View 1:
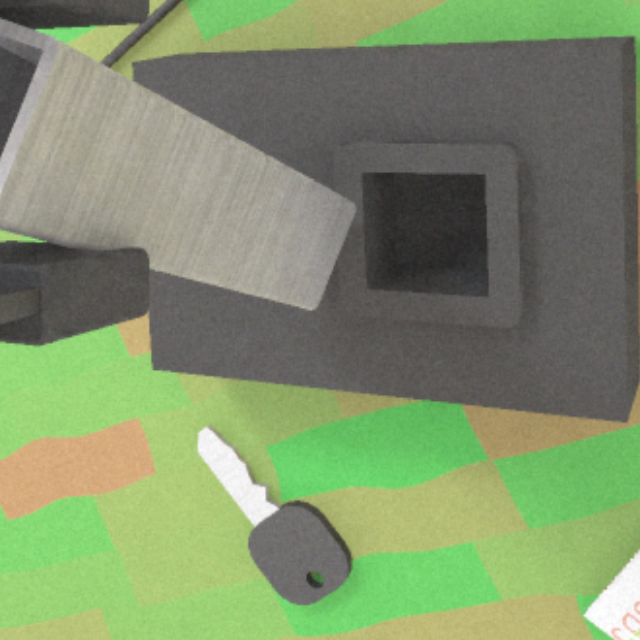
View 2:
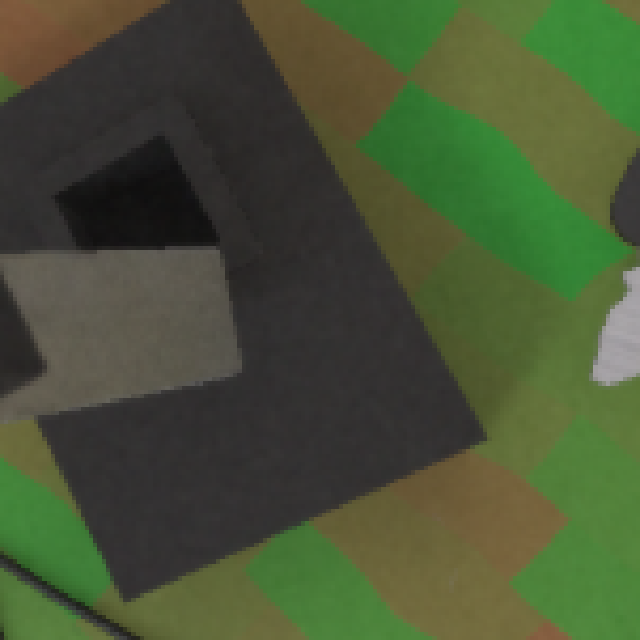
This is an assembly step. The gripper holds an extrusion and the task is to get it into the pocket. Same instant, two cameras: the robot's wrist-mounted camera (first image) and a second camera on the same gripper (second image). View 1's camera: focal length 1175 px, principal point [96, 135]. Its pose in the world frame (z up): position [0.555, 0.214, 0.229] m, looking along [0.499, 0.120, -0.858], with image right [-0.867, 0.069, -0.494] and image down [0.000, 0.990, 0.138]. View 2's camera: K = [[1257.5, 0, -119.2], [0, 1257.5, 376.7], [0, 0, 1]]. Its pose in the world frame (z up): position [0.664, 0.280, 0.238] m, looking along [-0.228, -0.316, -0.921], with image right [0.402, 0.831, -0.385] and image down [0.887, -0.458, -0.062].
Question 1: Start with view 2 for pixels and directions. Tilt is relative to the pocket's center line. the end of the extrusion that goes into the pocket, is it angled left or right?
right
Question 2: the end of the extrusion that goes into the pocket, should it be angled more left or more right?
left
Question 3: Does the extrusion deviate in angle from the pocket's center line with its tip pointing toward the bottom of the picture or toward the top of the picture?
Up
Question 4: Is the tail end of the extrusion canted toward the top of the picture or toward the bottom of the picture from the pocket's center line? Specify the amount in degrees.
Down, 8°
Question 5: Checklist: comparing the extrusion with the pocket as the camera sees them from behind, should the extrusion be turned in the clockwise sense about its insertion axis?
No
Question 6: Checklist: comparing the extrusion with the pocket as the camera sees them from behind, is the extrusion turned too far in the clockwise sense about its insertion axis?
Yes
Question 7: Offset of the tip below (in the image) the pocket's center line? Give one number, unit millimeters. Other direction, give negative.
19.3
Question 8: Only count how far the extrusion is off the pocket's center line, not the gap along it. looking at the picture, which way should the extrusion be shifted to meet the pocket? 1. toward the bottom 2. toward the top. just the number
2
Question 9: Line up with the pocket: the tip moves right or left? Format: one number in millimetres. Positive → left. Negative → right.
8.2
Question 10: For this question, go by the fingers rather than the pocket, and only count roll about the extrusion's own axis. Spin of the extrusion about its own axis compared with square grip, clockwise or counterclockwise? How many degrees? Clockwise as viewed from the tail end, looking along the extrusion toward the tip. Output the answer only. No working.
Clockwise, 18°
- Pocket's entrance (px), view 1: [424, 233]
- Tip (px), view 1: [285, 237]
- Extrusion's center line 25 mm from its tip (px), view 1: [230, 215]
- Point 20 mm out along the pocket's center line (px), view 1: [392, 259]
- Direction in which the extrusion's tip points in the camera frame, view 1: [0.48, 0.21, 0.85]
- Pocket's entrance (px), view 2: [134, 218]
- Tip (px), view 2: [172, 321]
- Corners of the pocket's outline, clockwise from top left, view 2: [52, 196], [163, 132], [221, 241], [106, 303]
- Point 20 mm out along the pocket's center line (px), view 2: [109, 195]
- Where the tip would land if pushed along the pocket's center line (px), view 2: [185, 329]
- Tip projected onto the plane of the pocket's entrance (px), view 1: [309, 223]
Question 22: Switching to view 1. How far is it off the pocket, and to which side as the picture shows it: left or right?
21.0 mm to the left
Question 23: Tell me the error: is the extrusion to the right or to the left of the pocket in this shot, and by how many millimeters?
To the left, 21.0 millimeters
